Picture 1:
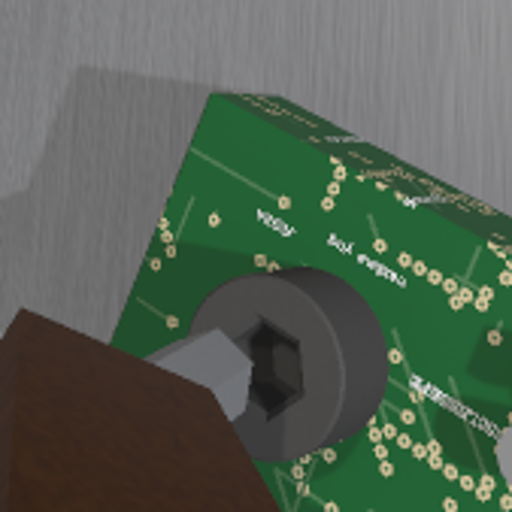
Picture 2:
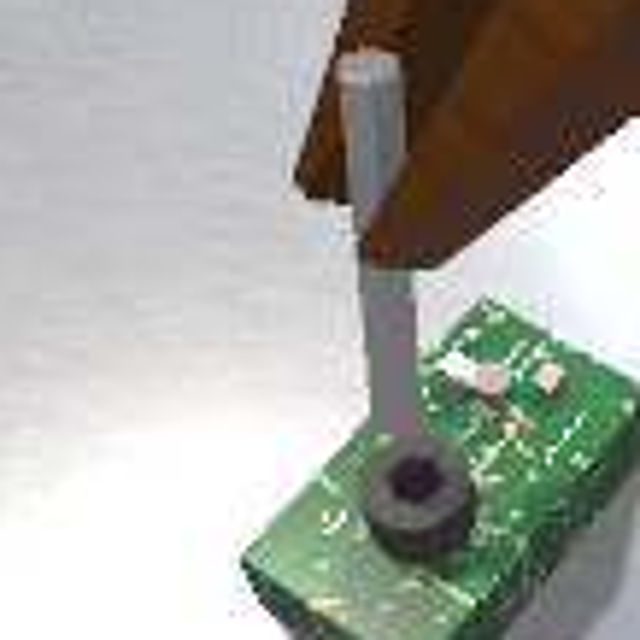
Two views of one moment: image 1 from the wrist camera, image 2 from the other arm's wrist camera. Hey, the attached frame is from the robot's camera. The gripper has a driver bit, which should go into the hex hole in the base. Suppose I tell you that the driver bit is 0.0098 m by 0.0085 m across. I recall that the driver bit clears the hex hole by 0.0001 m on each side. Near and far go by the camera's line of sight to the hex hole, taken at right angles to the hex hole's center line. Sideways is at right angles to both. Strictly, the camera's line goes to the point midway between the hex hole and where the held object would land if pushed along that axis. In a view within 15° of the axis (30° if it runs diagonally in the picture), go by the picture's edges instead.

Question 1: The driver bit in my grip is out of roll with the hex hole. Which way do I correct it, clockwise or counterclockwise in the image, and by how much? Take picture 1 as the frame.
Counterclockwise, by 15°.
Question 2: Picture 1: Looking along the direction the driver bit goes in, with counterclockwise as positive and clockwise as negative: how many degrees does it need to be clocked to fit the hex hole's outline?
15°
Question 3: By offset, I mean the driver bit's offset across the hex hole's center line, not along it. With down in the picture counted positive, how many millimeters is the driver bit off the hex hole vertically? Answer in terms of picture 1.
-0.6 mm
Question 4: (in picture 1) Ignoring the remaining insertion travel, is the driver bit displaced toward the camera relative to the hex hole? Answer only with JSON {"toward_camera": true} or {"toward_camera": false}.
{"toward_camera": true}
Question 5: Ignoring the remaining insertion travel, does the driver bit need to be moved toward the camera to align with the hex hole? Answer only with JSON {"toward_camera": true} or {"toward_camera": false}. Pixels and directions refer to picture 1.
{"toward_camera": false}
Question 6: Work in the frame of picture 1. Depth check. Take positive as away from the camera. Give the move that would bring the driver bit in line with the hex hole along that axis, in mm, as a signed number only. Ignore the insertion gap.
+2.5
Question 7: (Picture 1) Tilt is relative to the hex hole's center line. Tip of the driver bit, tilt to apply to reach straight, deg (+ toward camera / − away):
12°
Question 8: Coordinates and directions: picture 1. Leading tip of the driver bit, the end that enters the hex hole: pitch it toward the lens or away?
Toward the lens
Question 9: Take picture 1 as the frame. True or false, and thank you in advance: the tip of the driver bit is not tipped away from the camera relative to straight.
False
